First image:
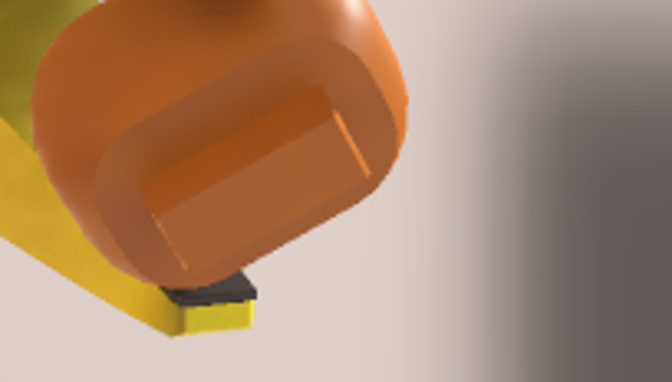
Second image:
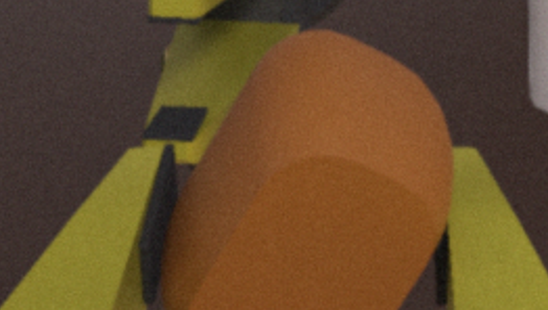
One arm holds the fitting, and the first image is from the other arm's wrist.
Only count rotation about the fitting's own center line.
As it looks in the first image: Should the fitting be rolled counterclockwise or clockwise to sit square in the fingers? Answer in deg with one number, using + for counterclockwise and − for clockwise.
-30
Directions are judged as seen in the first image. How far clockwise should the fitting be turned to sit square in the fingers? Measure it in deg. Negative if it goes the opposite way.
30
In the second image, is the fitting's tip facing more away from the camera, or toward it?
away
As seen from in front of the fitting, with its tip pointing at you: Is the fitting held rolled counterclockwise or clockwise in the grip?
counterclockwise
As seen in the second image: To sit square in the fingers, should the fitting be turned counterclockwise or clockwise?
counterclockwise
